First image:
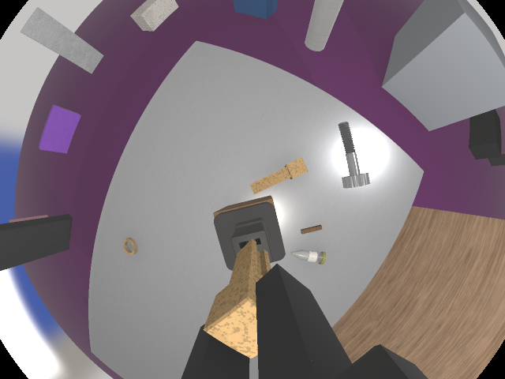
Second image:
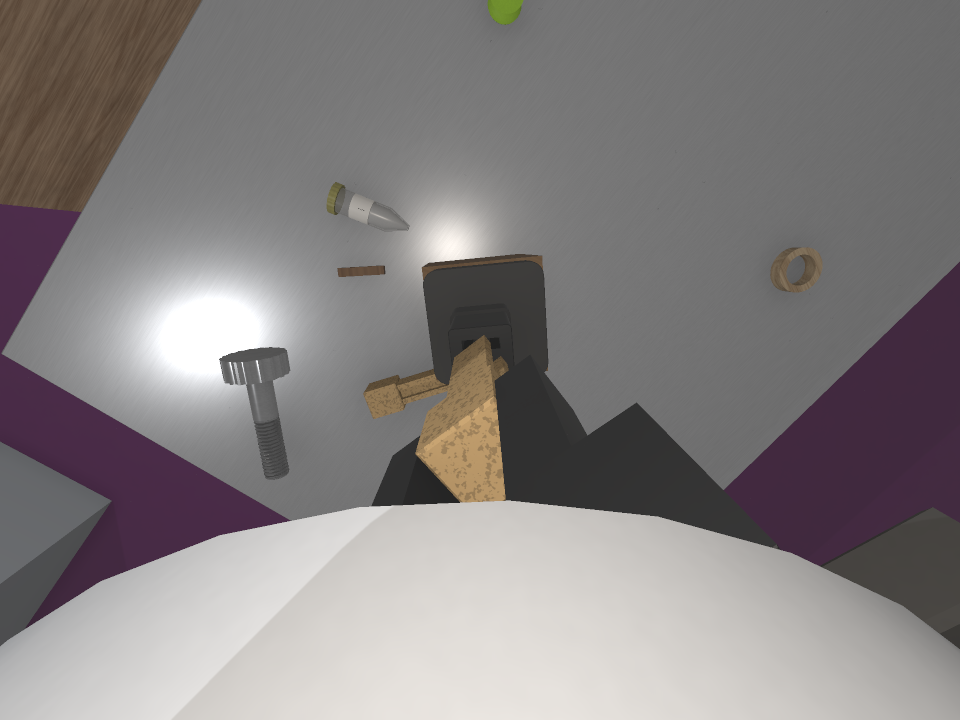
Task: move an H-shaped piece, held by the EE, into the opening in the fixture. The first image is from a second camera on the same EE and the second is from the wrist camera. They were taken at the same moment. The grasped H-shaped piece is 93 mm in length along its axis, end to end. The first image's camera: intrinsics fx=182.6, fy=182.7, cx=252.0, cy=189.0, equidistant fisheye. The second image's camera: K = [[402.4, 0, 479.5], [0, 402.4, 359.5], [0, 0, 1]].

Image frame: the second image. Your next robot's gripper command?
Turn the H-shaped piece 32.7 degrees clockwise, as seen from its tail end. Shift the H-shaped piece 0.8 mm right. Then push it straight in.
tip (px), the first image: x=252, y=252
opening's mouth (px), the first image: x=251, y=250
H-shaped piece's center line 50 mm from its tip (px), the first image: x=251, y=281
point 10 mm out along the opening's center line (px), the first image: x=251, y=254
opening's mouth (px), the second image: x=482, y=357
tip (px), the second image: x=480, y=360
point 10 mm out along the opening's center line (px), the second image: x=482, y=363
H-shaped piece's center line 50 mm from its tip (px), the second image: x=482, y=399
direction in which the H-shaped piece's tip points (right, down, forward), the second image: [-0.01, -0.27, 0.96]
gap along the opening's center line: 6.1 mm
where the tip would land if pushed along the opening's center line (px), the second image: x=480, y=357
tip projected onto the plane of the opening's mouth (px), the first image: x=252, y=250
